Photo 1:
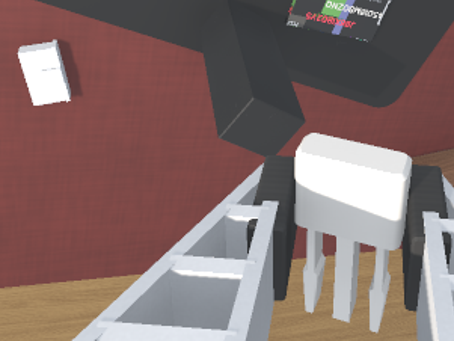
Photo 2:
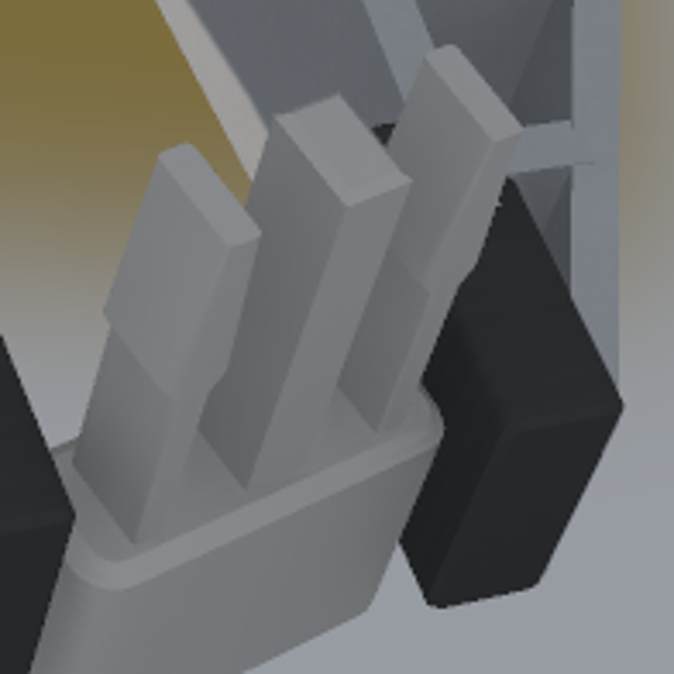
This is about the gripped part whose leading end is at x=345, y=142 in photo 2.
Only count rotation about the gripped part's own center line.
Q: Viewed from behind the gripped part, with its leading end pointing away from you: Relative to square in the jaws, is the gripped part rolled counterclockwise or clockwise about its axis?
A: clockwise
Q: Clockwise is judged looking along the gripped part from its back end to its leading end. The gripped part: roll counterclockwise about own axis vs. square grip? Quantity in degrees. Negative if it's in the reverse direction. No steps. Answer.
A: -13.9
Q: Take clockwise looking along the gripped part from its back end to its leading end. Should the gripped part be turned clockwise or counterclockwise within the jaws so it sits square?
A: counterclockwise
